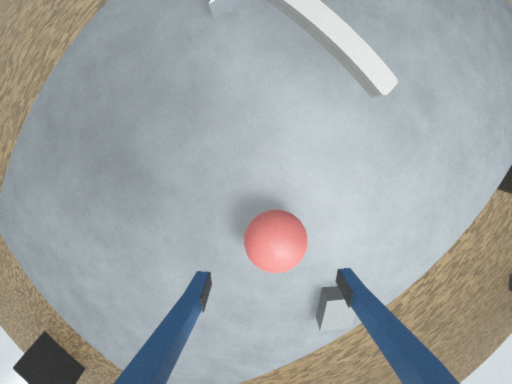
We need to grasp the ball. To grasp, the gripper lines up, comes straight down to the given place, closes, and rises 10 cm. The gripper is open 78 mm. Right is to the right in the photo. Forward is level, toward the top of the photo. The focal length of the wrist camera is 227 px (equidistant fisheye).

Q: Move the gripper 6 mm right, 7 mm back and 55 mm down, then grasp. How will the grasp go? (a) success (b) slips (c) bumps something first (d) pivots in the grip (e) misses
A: a

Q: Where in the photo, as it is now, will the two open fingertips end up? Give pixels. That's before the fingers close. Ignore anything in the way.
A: (231, 247) and (322, 246)

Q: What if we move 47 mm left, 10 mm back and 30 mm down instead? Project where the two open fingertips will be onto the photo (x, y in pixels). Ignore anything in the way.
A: (162, 263) and (261, 266)

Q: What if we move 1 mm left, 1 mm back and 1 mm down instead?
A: (209, 278) and (334, 275)
